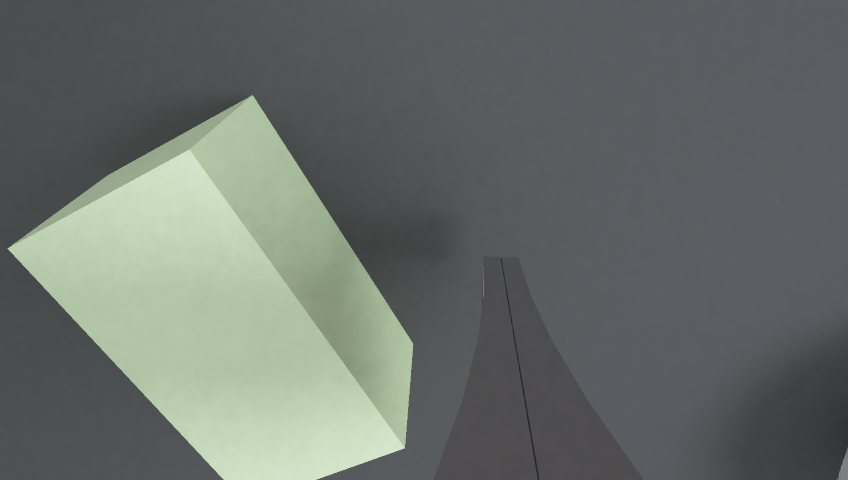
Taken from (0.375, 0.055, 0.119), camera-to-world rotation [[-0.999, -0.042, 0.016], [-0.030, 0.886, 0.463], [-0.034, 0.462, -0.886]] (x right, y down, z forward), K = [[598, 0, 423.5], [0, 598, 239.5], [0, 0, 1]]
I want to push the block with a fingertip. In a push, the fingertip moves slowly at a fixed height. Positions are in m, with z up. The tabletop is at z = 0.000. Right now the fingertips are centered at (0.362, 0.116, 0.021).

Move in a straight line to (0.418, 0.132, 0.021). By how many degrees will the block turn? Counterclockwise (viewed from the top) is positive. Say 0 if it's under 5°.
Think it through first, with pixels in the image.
The push goes from (498, 286) to (218, 342).
In the image, it goes mostly left.
The center of mass is at (249, 305). Projected to the push's height, it's at (243, 317).
The push's line passes below the center of mass.
Pushing left, below the center of mass, turns it clockwise.
Answer: -32

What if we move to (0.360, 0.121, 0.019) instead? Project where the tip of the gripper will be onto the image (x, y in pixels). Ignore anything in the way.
(505, 306)

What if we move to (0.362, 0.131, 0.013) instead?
(489, 329)
